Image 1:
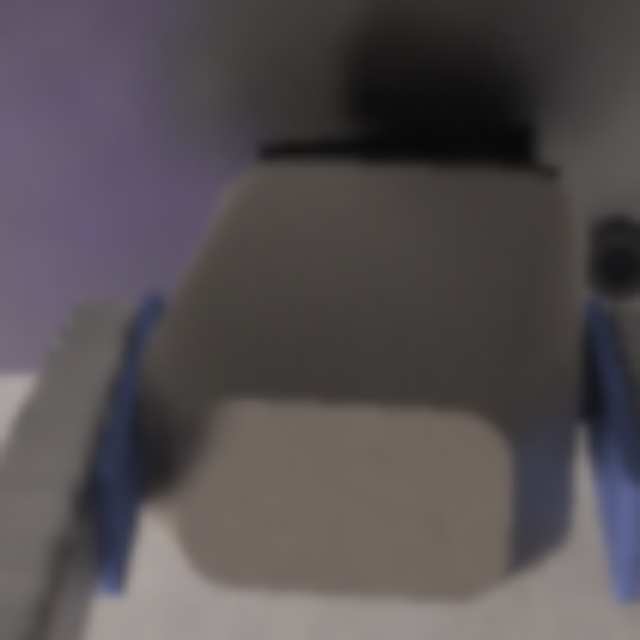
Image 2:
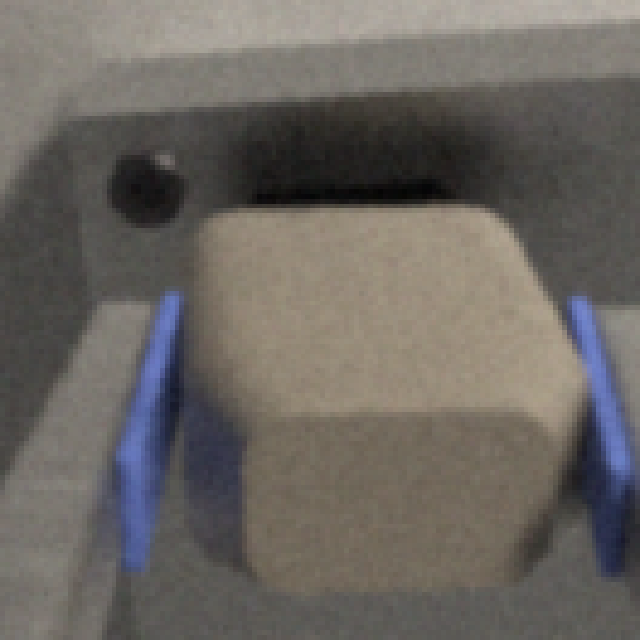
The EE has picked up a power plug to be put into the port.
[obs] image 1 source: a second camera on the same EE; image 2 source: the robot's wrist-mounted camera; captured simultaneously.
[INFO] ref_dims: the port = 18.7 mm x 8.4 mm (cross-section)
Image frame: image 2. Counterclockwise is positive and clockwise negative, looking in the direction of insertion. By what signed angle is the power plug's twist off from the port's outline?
-5°
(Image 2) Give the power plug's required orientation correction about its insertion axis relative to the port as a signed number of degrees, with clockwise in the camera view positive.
-5°
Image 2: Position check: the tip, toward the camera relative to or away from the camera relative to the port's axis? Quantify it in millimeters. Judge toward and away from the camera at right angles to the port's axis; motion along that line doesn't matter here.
0 mm
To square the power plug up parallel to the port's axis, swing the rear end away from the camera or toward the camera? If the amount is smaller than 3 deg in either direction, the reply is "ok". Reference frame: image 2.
ok
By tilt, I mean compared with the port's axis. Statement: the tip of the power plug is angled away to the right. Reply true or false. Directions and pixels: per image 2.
false
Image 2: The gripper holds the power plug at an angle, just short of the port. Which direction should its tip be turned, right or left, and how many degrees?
Right, 6 degrees
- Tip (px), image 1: [416, 217]
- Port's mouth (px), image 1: [402, 194]
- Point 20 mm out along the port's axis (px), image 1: [405, 304]
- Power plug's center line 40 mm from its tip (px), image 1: [341, 502]
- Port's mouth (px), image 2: [350, 241]
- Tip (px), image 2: [337, 260]
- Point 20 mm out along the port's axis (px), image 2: [345, 341]
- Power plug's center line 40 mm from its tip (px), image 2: [400, 501]
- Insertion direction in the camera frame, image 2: [0.05, -0.38, 0.92]
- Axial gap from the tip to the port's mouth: 4 mm
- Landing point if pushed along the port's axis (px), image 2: [338, 240]
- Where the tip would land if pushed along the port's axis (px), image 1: [415, 195]
